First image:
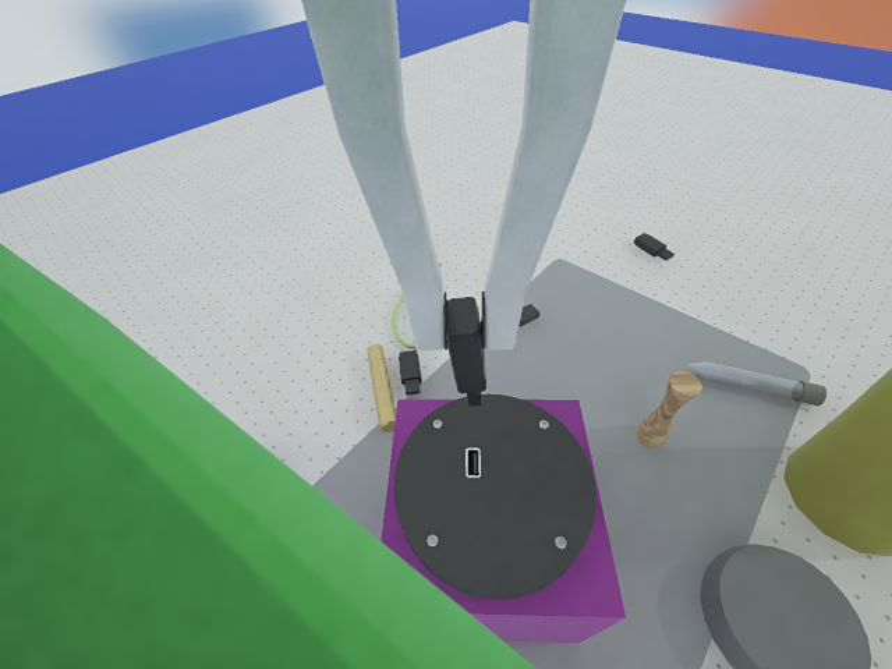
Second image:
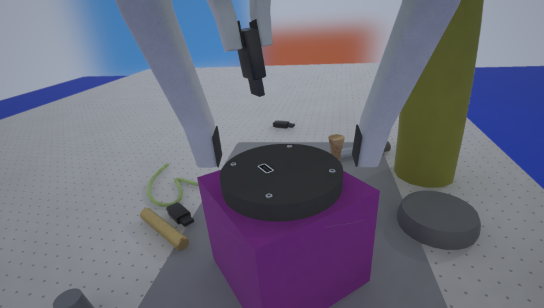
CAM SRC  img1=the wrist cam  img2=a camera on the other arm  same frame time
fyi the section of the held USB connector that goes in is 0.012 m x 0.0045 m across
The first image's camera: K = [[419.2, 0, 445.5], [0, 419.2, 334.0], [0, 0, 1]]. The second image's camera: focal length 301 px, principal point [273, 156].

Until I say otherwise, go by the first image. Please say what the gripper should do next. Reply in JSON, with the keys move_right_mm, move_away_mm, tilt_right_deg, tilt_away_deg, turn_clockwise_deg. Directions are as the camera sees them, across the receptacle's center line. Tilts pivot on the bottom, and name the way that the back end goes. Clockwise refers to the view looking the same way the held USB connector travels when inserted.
{"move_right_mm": 0.2, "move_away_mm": -1.7, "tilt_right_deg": 6, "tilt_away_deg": 0, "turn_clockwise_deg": 1}
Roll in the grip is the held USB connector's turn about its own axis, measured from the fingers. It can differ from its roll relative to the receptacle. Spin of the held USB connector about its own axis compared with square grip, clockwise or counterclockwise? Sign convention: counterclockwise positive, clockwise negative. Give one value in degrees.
1
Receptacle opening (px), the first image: [473, 462]
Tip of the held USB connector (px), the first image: [474, 392]
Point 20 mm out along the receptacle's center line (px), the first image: [473, 442]
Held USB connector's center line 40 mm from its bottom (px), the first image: [461, 317]
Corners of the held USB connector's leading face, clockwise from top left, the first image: [468, 379], [480, 378], [481, 406], [469, 406]
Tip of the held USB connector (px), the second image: [257, 94]
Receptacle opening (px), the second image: [265, 168]
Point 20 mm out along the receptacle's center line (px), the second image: [263, 144]
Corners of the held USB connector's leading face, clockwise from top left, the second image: [250, 93], [256, 92], [265, 95], [259, 97]
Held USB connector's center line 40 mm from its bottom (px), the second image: [245, 31]
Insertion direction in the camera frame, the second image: [0.06, 0.89, 0.44]
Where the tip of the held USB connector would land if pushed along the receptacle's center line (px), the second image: [264, 167]
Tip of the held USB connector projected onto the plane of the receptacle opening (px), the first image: [472, 458]
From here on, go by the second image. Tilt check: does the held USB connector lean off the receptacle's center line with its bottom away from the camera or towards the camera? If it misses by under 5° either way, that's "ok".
ok
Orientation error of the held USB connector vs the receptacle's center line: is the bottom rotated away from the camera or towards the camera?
Away
